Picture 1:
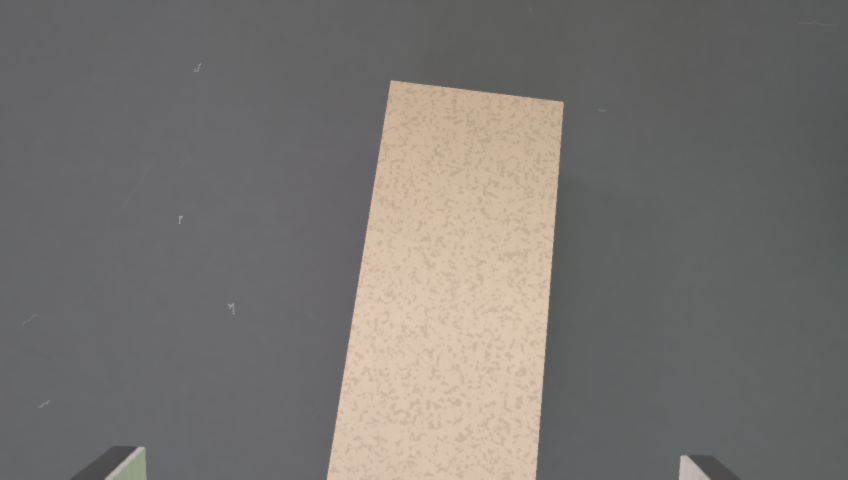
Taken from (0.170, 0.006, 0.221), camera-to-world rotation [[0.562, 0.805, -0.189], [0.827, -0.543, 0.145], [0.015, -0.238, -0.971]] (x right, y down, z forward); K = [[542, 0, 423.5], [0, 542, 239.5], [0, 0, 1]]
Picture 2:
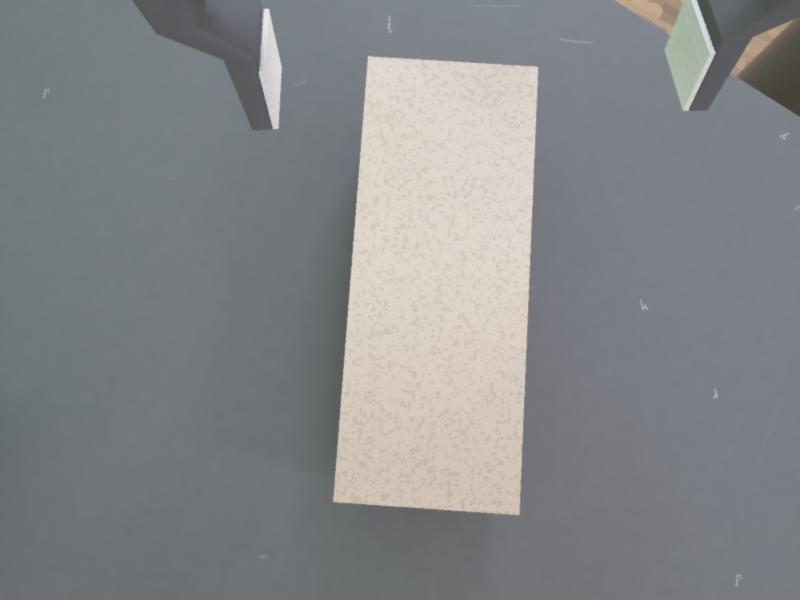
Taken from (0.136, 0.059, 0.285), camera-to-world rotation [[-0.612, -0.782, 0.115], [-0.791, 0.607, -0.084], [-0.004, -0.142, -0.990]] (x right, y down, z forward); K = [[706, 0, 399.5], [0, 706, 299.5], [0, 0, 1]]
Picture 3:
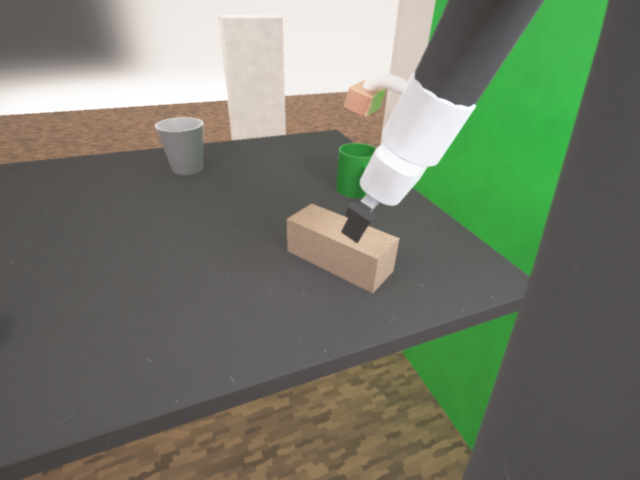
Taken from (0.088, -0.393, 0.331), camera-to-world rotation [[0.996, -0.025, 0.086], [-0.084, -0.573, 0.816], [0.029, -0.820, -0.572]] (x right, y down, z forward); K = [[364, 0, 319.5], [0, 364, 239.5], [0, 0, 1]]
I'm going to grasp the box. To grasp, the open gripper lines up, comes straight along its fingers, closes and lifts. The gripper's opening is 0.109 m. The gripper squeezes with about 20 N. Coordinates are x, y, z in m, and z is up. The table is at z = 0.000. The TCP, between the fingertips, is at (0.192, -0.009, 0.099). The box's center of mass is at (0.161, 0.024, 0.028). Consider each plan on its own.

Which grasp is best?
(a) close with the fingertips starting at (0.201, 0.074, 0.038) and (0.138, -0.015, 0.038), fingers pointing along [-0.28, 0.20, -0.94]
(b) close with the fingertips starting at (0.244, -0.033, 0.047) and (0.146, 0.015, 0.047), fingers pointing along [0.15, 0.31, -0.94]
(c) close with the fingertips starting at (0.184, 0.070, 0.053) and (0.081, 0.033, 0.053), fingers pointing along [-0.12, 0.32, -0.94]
(a)
